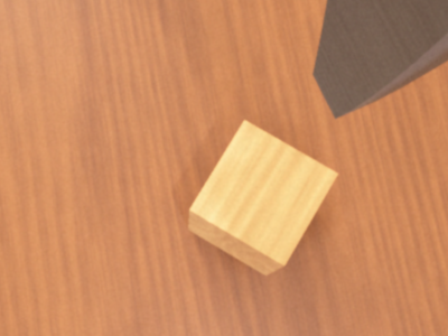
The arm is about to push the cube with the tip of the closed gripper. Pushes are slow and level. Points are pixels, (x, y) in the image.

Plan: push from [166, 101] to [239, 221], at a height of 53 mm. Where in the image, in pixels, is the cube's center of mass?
[256, 204]

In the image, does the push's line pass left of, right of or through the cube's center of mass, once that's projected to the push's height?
Left of it

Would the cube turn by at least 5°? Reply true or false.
true
